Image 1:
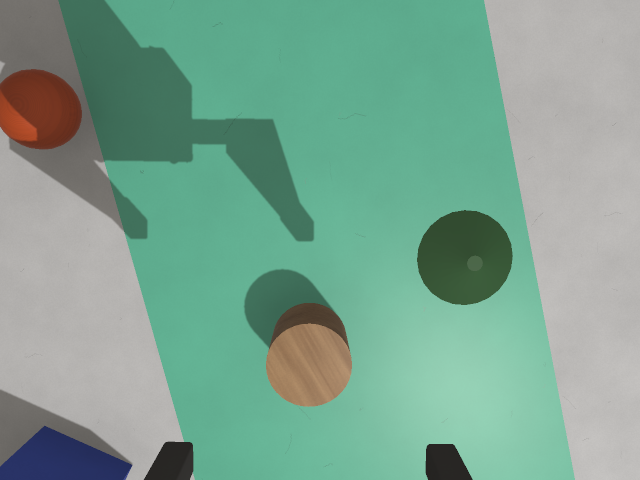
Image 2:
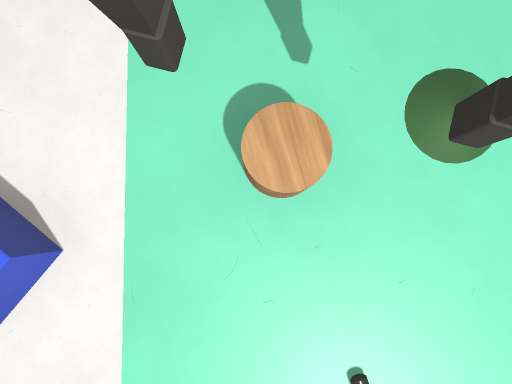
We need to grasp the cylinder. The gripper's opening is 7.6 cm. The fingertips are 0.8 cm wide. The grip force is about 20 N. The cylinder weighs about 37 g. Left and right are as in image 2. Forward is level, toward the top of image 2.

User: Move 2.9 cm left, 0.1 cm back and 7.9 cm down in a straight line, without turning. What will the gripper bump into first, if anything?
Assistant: Nothing
